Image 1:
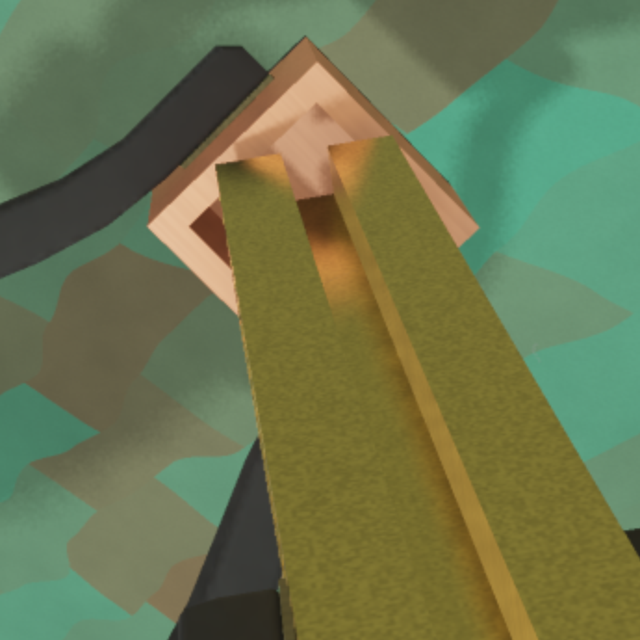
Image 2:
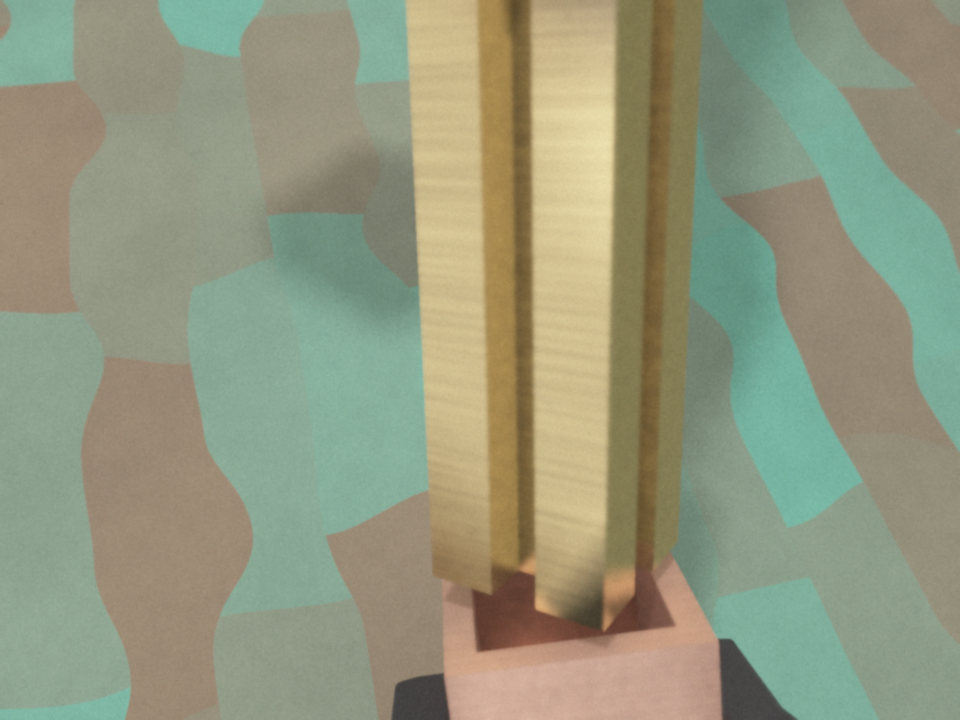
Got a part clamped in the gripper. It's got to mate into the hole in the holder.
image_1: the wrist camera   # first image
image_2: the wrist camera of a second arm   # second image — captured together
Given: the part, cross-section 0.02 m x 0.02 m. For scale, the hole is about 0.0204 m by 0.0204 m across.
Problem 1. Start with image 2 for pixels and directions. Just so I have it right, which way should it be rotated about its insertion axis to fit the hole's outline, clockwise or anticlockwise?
Anticlockwise

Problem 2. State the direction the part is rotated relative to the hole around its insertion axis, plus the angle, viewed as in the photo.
clockwise, 36°

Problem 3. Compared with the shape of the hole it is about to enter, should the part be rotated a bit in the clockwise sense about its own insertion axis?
No

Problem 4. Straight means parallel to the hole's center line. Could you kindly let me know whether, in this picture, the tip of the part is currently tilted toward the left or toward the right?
The tip is tilted toward the left.

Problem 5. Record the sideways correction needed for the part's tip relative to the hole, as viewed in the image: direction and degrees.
Right, 5°

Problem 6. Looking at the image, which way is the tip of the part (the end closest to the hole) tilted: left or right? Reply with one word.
left
